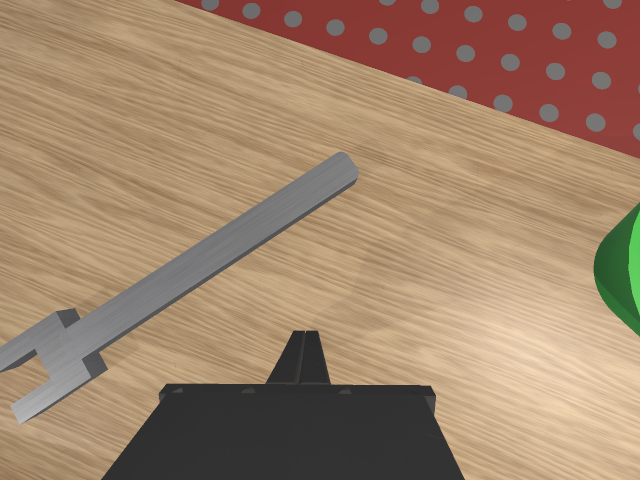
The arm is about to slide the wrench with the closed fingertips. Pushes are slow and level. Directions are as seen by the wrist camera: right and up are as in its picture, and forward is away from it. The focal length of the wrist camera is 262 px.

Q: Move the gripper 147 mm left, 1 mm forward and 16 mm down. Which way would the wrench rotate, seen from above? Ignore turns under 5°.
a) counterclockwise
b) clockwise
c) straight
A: b

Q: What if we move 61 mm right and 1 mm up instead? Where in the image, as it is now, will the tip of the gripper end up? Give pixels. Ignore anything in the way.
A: (418, 341)
